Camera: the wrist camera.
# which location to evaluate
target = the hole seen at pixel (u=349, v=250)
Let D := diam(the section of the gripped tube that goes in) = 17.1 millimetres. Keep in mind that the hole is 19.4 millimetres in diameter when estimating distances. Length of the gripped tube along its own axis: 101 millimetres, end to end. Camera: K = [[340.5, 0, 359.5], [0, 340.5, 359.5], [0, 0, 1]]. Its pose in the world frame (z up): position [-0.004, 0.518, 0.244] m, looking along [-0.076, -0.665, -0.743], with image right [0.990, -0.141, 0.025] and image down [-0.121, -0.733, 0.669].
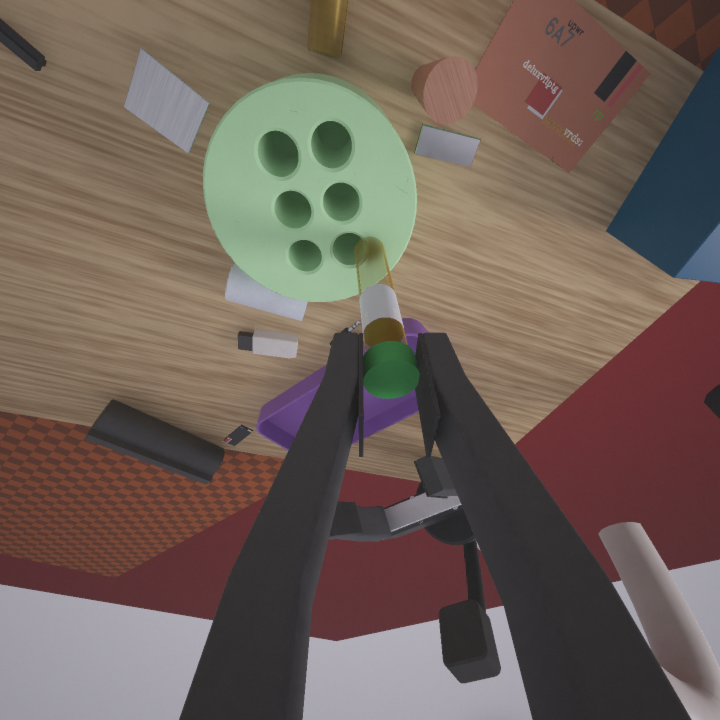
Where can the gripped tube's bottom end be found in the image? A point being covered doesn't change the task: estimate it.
(369, 250)
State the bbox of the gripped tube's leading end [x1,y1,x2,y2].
[355, 237, 382, 262]
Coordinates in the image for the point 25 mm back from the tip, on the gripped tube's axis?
(373, 272)
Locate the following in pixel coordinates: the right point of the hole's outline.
(366, 249)
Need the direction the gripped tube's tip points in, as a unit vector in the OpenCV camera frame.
[-0.06, -0.70, 0.72]
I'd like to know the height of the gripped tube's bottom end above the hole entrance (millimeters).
0.5
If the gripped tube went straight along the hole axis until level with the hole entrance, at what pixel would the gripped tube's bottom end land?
(369, 249)
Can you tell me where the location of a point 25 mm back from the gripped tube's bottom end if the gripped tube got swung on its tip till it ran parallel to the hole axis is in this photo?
(371, 271)
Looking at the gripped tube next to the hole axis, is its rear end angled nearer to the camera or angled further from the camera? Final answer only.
Further
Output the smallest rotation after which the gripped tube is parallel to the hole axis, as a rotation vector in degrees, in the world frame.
[-2, -2, 0]
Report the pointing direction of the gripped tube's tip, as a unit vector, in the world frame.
[-0.03, 0.04, -1.00]
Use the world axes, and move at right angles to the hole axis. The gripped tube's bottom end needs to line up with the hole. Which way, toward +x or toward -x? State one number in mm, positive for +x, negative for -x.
-11.4
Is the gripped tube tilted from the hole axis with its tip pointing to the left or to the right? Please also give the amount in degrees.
2° left
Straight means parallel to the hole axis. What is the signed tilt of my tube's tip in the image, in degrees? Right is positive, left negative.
-2°
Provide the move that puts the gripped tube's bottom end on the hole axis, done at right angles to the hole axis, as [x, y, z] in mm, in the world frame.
[-11.4, 1.2, 0.0]
